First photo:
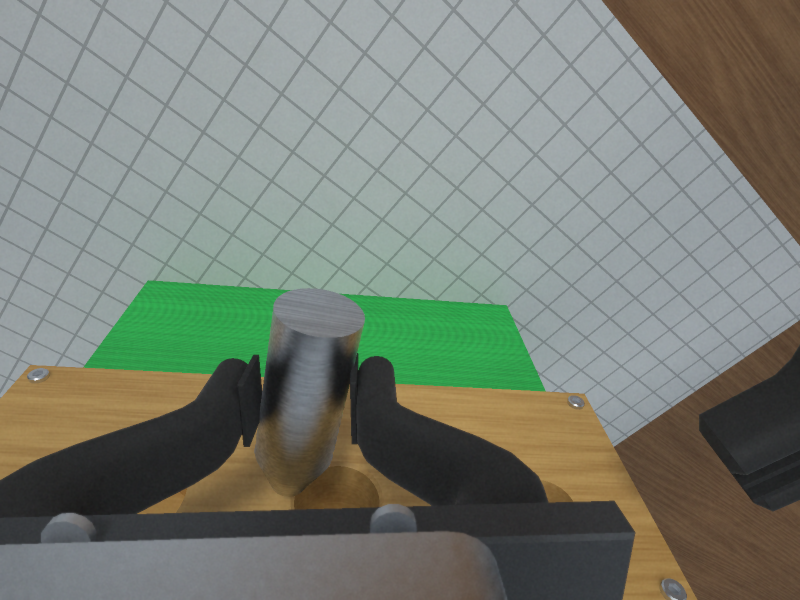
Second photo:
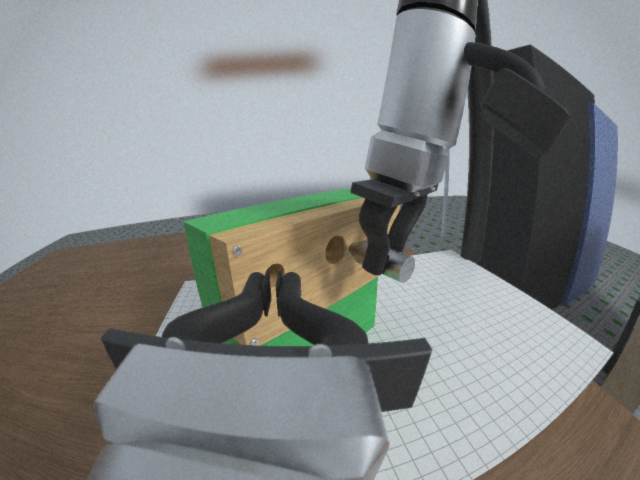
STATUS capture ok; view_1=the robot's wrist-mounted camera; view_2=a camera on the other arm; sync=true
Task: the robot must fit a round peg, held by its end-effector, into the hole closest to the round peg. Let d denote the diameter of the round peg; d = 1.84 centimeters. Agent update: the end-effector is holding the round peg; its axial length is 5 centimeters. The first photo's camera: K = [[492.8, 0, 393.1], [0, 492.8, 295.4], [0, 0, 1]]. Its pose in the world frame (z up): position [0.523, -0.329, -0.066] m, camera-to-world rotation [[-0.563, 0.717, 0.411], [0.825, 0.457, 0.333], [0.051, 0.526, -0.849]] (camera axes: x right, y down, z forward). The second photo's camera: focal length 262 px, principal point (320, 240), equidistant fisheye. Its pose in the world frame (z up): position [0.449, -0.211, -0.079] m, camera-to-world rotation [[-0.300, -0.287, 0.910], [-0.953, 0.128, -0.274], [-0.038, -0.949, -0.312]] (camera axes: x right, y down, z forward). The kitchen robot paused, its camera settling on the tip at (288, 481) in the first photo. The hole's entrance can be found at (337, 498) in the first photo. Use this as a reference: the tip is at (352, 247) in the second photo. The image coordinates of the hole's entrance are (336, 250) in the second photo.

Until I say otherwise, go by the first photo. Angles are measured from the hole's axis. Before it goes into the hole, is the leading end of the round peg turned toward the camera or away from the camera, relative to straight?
toward
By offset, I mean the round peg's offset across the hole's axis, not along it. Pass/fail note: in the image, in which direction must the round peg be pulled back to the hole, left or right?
Right
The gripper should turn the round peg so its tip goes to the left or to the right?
So the tip goes to the right.
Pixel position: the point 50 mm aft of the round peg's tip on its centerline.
(319, 312)
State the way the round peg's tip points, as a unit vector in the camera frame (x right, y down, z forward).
[-0.22, 0.86, 0.46]
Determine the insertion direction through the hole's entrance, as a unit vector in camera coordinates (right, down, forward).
[-0.11, 0.85, 0.52]
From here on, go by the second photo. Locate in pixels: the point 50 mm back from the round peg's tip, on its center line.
(407, 269)
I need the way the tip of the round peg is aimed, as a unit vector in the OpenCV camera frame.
[-0.63, -0.27, 0.73]
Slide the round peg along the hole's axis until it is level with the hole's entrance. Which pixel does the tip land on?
(346, 246)
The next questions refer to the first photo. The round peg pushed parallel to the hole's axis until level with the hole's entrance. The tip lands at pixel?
(288, 496)
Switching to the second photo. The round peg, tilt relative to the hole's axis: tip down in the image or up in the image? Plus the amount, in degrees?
Up, 5.3°
